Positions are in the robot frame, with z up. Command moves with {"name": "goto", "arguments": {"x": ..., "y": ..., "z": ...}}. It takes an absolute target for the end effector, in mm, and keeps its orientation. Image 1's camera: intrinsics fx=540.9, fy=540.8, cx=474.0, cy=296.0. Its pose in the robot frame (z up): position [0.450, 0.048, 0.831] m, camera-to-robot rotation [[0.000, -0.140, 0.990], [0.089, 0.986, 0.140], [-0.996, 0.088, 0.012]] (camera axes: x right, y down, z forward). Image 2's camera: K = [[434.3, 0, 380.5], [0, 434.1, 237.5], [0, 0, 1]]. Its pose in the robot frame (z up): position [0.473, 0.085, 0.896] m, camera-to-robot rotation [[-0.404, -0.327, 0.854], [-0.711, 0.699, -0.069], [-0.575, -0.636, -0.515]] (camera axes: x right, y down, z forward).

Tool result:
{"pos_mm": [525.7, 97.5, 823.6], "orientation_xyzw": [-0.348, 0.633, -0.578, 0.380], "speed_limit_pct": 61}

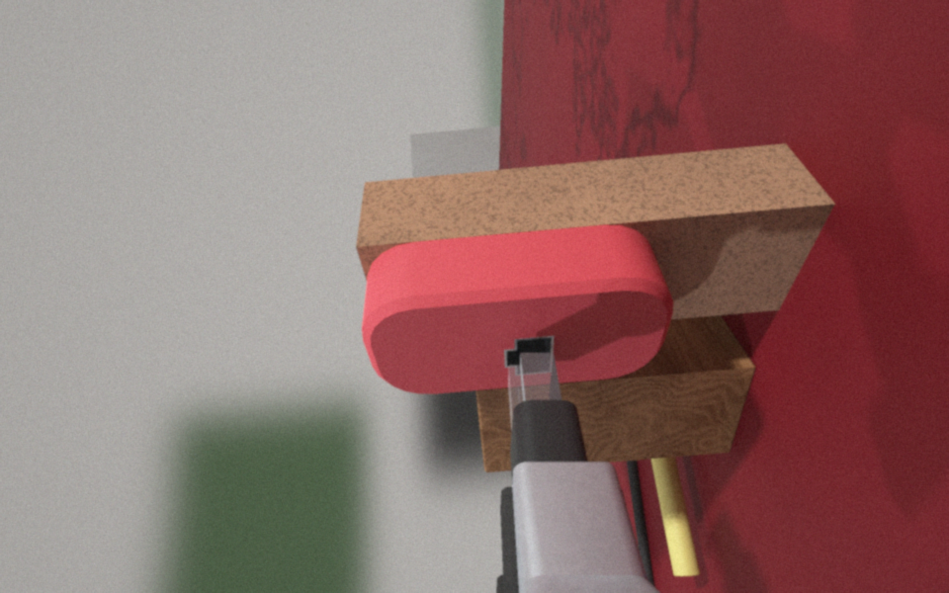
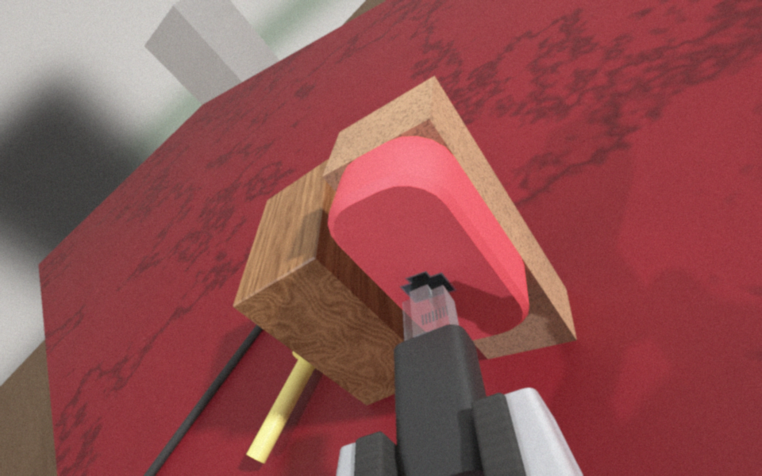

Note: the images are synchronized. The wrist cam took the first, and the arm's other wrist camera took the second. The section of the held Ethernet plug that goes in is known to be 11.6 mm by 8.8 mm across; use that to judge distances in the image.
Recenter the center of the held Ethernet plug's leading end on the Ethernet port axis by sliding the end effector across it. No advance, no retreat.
{"name": "goto", "arguments": {"x": 526.1, "y": 98.0, "z": 823.2}}
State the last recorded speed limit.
61%
